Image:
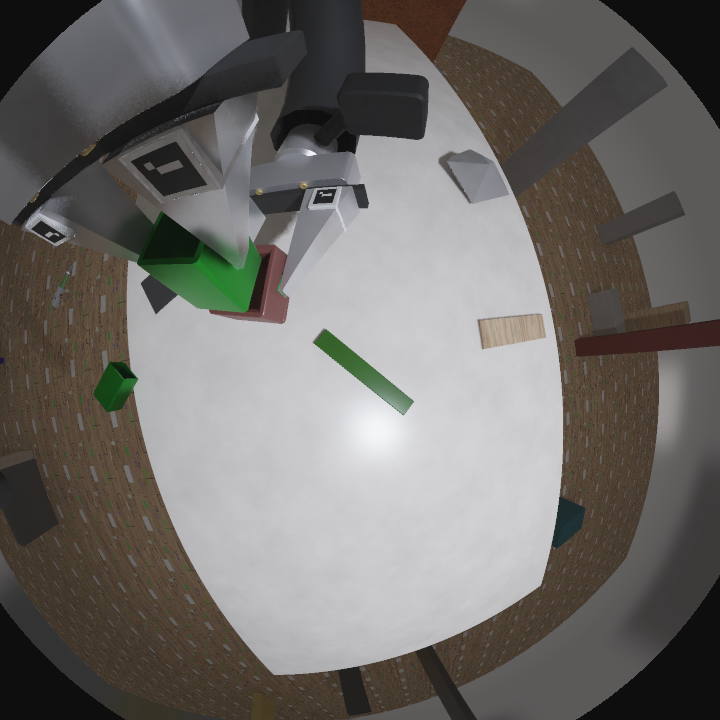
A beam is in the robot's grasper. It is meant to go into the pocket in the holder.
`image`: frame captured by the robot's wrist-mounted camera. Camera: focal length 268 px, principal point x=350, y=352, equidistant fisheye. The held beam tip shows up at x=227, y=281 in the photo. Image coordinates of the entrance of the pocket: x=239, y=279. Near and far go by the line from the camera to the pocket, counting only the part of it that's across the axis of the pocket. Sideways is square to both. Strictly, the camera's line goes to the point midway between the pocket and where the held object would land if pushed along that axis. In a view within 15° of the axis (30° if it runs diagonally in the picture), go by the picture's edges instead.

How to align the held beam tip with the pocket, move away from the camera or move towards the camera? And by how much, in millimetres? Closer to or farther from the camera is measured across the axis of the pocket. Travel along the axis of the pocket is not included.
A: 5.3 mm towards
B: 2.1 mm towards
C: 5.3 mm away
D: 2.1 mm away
C
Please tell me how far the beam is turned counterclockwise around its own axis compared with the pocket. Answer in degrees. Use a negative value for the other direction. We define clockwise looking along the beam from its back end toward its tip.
1.6
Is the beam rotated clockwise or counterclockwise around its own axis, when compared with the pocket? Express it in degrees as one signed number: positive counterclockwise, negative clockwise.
1.6
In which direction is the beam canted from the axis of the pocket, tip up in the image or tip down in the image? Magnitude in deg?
Down, 14.5°
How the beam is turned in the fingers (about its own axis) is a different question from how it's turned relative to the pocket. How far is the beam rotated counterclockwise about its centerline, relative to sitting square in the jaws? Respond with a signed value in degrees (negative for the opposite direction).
-2.1
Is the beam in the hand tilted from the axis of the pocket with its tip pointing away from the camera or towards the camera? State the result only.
Away
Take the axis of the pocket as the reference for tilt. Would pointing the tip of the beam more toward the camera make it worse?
No
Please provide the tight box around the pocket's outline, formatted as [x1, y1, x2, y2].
[214, 251, 268, 308]
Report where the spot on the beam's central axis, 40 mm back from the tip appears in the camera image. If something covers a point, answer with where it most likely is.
x=186, y=235
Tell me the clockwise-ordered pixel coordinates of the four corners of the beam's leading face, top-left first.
x=211, y=255, x=262, y=256, x=247, y=313, x=194, y=308
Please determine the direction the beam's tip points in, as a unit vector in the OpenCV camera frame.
[0.00, 0.20, 0.98]
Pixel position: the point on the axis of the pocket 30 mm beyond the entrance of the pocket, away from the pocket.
x=201, y=262
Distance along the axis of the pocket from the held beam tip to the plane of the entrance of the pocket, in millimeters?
13.7 mm
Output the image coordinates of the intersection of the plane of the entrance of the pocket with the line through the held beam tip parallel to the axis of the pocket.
x=243, y=288
